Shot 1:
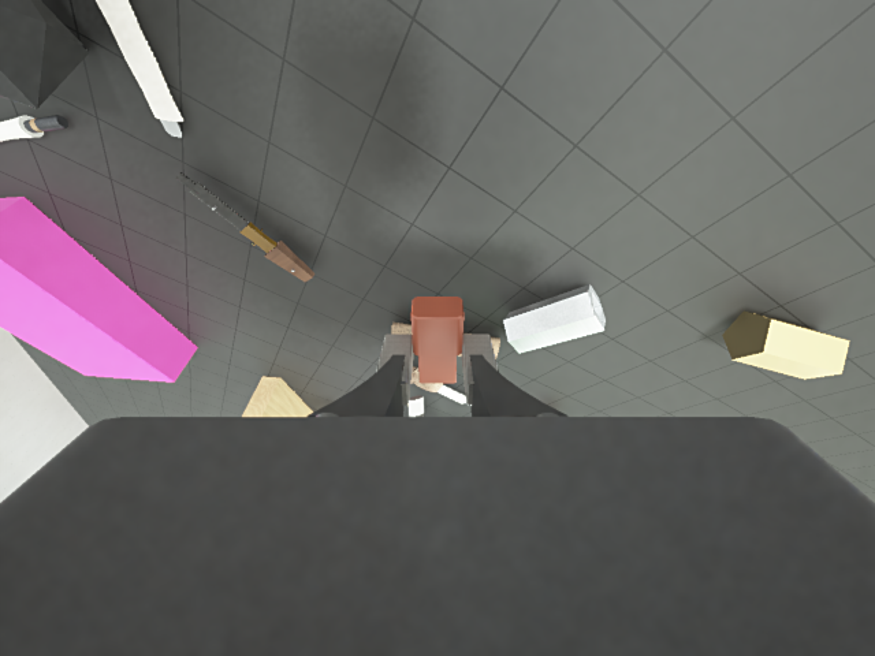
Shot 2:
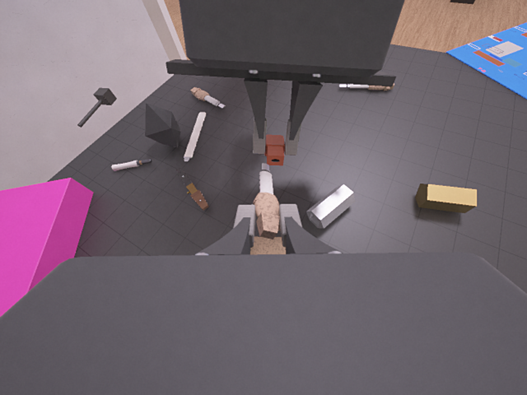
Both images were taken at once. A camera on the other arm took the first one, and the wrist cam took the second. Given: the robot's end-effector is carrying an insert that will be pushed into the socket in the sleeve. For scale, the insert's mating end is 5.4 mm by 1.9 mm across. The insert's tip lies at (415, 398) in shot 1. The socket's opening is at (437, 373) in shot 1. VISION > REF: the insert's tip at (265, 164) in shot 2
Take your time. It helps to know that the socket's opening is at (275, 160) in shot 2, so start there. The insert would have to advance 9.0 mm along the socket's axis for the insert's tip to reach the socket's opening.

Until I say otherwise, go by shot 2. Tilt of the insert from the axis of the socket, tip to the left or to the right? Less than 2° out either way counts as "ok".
ok
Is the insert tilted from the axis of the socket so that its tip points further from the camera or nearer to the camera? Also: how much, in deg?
4° further
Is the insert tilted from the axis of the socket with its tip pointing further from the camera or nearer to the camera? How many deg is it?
4° further
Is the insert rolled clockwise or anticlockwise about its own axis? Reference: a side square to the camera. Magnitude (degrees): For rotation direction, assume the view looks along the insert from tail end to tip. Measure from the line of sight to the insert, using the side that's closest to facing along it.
Hard to tell from this view: somewhere between 42° clockwise and 4° clockwise. A closer look or another angle would help.
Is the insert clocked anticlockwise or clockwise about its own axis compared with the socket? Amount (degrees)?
Unclear from this view: somewhere between 41° clockwise and 13° clockwise. I'd look again from closer, or from another side.
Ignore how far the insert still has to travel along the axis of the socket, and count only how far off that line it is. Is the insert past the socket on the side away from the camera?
No
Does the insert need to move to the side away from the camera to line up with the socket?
Yes
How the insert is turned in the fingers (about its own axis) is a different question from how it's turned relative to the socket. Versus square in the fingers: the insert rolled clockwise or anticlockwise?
Clockwise
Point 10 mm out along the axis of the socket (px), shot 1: (437, 394)
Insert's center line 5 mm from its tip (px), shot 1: (416, 408)
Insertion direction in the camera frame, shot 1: [0.00, -0.80, -0.60]
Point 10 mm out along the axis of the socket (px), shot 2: (276, 169)
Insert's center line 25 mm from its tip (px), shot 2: (266, 187)
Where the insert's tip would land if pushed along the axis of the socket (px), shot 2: (265, 157)
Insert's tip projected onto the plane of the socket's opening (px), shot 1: (414, 379)
